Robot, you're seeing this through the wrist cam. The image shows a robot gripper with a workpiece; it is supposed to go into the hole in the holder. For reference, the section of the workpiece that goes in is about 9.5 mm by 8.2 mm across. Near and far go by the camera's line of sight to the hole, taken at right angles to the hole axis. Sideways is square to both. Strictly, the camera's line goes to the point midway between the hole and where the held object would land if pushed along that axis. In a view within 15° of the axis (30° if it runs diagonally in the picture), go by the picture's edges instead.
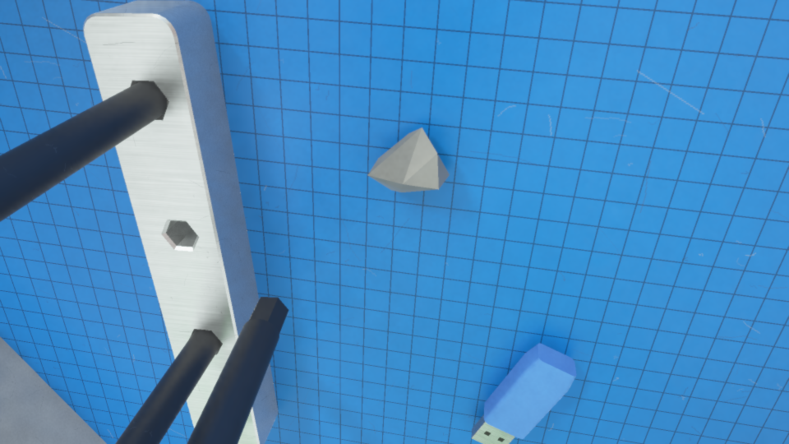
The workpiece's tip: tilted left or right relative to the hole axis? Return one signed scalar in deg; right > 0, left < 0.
-4

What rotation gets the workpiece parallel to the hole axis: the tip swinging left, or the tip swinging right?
Right

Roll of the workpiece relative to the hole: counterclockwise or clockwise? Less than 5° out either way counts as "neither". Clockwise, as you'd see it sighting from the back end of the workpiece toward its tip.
neither

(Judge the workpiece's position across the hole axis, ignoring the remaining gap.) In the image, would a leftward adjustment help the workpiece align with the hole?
Yes
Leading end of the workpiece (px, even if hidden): (272, 307)
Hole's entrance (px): (180, 235)
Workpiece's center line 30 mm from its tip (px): (234, 394)
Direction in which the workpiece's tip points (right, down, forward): [0.10, -0.52, 0.85]
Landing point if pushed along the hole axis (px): (287, 279)
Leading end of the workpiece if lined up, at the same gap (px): (156, 260)
